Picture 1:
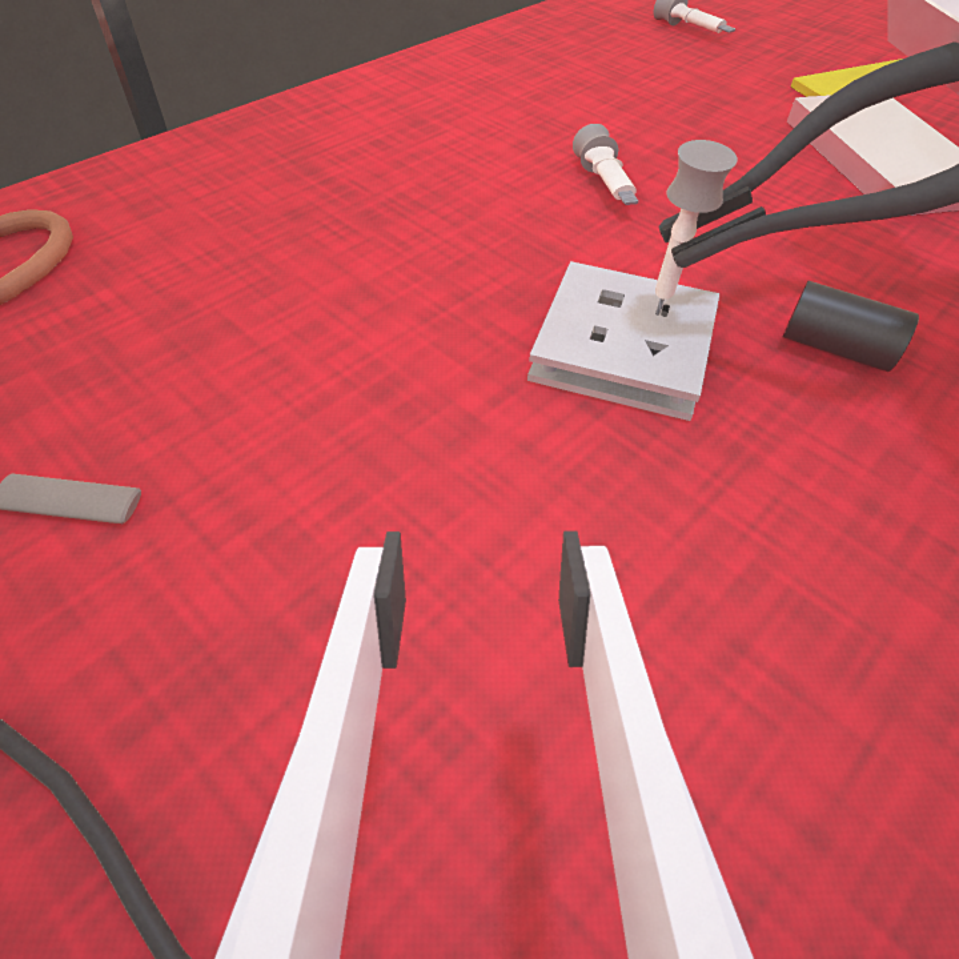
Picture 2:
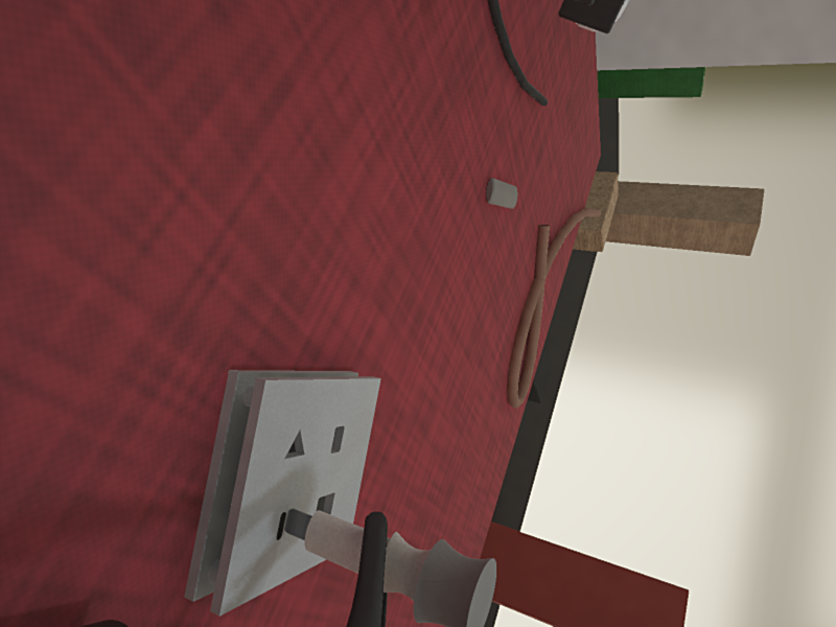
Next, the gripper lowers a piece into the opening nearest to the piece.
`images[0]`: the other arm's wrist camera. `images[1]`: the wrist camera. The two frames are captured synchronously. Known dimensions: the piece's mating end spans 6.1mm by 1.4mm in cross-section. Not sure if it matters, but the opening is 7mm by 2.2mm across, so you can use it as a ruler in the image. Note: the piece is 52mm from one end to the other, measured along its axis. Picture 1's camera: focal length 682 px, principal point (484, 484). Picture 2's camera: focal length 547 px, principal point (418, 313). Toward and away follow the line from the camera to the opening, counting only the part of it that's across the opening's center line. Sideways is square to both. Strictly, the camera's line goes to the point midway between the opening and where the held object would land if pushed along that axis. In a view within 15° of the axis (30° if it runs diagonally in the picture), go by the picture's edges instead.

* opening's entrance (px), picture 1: (665, 310)
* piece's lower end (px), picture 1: (658, 310)
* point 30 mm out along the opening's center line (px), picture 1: (689, 227)
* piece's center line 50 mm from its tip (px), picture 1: (705, 161)
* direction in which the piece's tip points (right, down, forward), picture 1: [-0.05, 0.61, 0.79]
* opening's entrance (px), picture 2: (281, 526)
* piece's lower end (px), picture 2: (288, 519)
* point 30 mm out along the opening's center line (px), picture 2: (387, 570)
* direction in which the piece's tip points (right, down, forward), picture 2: [-0.88, -0.15, 0.46]
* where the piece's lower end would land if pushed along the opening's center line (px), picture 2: (287, 519)
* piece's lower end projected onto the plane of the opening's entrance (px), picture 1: (658, 311)
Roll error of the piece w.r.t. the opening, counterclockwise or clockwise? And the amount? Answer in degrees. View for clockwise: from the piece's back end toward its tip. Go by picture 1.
clockwise, 3°
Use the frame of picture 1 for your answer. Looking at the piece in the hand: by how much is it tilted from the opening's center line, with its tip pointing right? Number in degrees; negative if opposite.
-1
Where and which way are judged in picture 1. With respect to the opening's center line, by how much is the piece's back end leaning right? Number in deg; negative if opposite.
1
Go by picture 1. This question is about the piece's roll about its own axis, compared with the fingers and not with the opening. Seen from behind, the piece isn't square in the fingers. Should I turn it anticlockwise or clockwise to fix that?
anticlockwise
